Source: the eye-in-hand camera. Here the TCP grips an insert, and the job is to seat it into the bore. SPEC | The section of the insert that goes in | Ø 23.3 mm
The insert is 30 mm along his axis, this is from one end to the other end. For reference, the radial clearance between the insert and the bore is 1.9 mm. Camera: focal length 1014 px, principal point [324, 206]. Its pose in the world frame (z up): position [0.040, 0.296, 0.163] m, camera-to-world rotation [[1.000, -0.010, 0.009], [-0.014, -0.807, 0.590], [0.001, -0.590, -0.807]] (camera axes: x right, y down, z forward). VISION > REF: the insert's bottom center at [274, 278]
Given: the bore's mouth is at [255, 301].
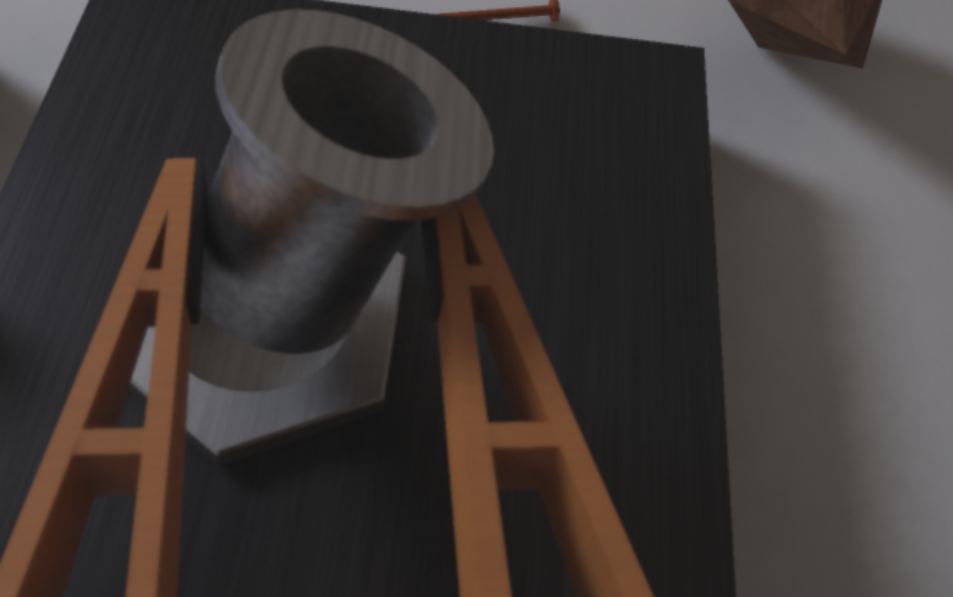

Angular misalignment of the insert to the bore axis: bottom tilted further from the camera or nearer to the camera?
Nearer

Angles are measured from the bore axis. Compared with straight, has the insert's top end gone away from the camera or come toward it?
Away

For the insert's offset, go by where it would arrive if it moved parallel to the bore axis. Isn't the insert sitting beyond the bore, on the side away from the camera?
No

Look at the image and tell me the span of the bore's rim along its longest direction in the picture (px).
198

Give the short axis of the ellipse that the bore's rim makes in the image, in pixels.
169

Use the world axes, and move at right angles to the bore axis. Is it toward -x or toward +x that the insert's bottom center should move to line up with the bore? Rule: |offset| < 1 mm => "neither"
-x

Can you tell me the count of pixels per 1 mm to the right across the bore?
7.3

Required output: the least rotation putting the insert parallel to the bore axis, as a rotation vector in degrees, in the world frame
[10, -20, 0]

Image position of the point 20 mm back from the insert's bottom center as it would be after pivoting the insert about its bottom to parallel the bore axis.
[267, 183]

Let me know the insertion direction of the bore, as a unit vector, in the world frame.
[0.00, 0.00, -1.00]

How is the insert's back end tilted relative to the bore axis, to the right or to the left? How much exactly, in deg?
21° right

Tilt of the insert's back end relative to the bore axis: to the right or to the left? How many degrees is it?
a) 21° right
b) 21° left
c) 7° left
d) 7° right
a

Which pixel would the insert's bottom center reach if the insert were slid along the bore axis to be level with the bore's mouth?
[277, 318]

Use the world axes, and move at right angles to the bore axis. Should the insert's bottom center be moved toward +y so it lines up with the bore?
Yes
